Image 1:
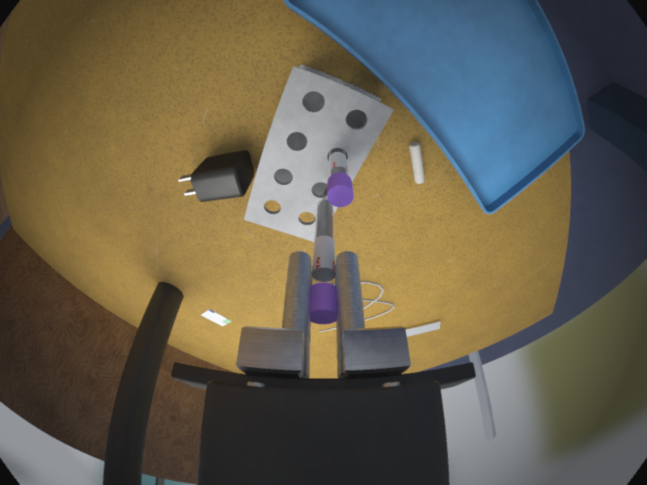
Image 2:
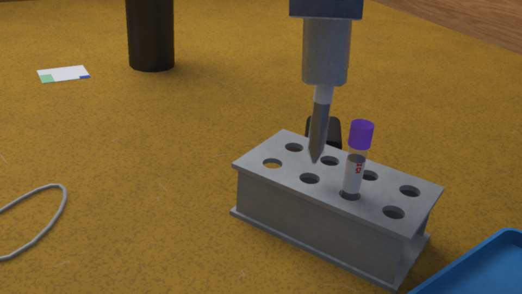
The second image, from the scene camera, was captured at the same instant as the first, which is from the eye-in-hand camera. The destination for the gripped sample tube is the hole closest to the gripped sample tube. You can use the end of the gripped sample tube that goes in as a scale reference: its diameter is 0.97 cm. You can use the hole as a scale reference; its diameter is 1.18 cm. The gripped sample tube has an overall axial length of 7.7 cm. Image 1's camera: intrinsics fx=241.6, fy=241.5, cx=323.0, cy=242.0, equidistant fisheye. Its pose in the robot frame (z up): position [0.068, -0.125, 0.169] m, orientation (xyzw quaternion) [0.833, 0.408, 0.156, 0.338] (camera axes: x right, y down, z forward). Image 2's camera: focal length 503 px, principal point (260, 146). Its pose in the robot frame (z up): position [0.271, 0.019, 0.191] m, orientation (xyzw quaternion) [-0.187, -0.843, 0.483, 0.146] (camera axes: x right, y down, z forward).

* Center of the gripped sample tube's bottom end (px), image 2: (313, 163)
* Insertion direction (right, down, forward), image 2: [-0.07, 0.87, 0.49]
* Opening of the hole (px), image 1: (320, 190)
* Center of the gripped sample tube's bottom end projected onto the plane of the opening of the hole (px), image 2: (311, 181)
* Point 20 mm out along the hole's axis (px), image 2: (313, 147)

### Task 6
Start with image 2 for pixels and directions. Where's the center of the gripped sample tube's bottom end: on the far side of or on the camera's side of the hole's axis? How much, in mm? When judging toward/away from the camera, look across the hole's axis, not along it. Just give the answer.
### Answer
Camera's side, 2.9 mm
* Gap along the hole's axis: 11.6 mm
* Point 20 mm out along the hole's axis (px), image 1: (319, 208)
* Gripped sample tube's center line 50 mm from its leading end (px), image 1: (323, 262)
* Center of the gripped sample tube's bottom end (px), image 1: (325, 198)
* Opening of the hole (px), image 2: (309, 178)
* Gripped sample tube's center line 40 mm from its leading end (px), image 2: (323, 96)
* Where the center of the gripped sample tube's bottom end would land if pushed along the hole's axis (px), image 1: (325, 188)

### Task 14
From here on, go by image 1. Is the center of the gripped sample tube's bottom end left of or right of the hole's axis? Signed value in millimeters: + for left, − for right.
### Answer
-2.9

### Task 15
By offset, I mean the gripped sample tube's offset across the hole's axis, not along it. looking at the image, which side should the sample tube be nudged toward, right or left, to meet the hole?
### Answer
left

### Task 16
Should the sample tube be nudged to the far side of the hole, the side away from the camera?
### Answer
Yes

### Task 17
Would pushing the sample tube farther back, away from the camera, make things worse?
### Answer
No
